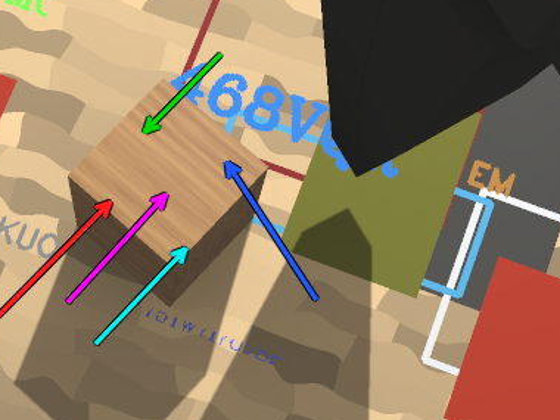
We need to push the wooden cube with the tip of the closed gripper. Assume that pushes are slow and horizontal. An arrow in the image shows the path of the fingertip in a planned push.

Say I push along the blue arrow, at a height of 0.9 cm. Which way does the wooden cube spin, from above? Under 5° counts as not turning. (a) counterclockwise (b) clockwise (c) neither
a
